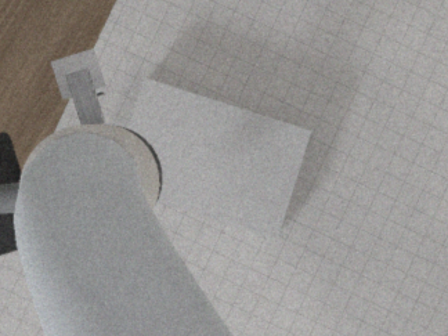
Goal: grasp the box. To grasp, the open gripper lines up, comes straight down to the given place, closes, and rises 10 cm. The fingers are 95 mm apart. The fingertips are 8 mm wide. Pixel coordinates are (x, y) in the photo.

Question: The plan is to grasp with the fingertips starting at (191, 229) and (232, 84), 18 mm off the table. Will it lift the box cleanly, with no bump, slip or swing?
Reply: Yes.
